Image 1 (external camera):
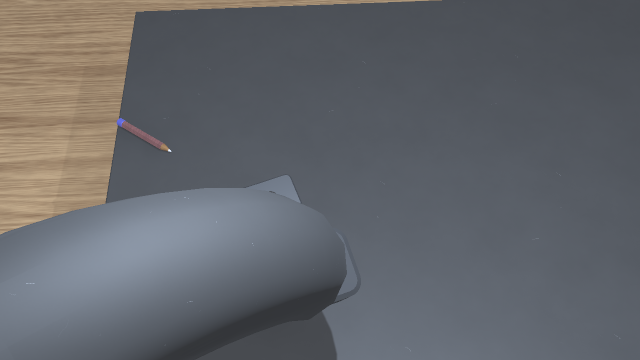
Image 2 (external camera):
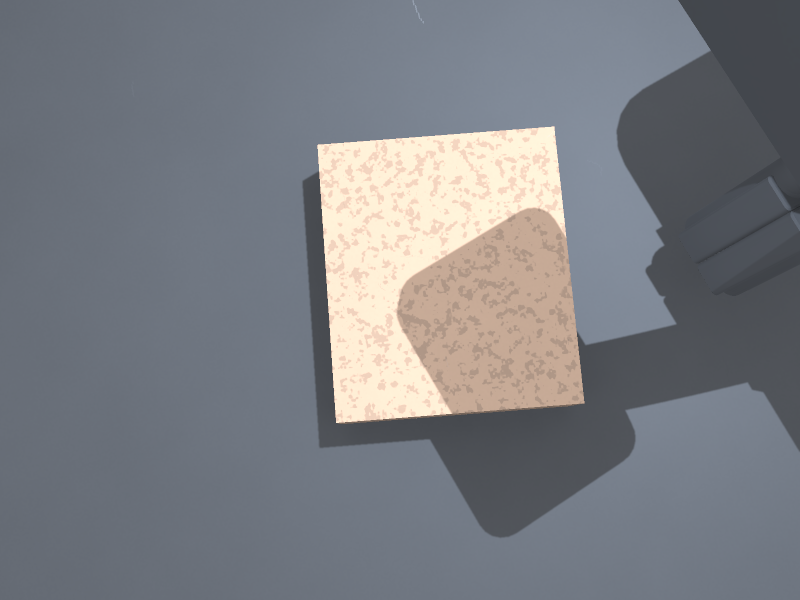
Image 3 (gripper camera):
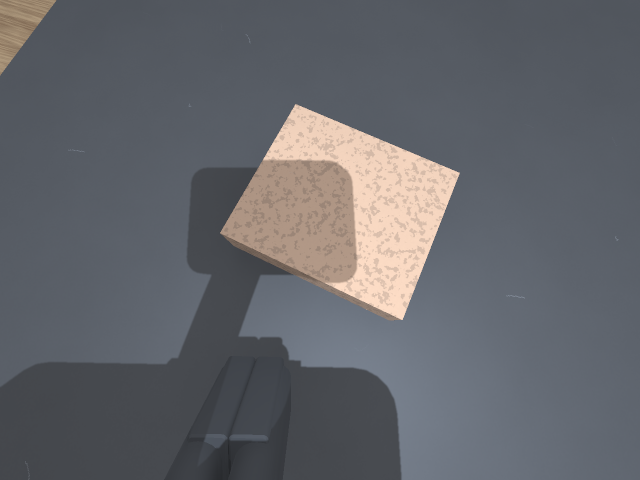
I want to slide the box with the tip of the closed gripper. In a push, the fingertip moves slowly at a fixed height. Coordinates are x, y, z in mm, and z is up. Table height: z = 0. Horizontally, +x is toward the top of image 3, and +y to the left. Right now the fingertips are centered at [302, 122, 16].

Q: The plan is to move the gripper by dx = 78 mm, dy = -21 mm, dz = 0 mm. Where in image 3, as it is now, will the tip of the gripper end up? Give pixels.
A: [317, 184]

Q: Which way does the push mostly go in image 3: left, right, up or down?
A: up

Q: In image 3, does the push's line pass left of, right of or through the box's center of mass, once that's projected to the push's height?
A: Left of it

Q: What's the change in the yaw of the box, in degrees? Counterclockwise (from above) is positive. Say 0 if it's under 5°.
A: -23
